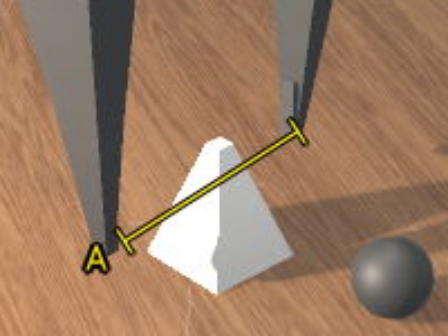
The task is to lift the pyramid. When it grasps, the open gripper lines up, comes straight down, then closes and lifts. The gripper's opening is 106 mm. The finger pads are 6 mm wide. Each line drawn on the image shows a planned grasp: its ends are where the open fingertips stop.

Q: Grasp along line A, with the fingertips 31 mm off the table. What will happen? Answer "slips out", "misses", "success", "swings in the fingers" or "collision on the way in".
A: success
